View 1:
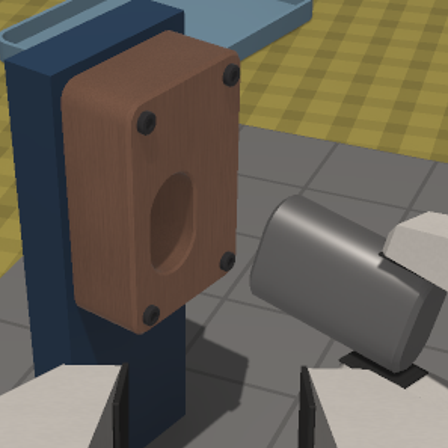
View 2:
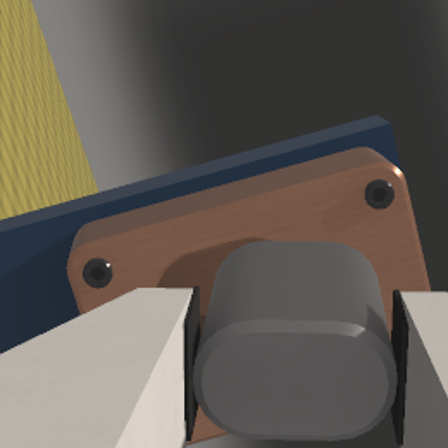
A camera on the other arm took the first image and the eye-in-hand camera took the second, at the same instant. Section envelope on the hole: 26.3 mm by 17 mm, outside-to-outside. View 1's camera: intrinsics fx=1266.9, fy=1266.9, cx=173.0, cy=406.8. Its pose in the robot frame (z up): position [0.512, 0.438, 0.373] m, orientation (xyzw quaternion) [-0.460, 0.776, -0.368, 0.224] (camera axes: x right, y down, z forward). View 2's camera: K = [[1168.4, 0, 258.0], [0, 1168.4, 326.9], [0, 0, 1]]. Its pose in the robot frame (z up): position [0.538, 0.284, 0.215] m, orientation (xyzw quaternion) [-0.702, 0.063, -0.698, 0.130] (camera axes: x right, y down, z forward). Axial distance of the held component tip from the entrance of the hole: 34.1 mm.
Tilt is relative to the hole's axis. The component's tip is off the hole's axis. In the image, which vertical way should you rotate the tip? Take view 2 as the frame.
Down
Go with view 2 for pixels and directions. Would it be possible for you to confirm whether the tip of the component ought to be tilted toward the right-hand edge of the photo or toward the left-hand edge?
It ought to be tilted toward the left-hand edge.
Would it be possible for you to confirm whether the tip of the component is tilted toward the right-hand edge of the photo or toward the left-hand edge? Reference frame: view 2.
It is tilted toward the right-hand edge.
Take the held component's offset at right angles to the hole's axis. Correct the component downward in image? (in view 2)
Yes
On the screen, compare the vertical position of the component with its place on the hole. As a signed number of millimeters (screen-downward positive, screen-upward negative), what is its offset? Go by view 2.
-10 mm
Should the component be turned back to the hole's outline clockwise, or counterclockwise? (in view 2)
counterclockwise
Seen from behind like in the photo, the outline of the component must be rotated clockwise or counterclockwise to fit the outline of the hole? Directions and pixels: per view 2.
counterclockwise
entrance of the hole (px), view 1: [173, 224]
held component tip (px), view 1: [273, 243]
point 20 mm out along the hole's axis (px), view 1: [239, 251]
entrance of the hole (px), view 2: [226, 293]
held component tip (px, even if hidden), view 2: [296, 288]
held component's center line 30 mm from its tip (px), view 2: [295, 357]
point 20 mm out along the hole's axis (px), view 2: [234, 324]
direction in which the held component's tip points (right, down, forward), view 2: [0.04, -0.33, 0.94]
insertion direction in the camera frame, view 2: [-0.09, -0.29, 0.95]
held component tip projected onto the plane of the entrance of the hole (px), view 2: [274, 241]
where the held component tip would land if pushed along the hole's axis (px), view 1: [154, 196]
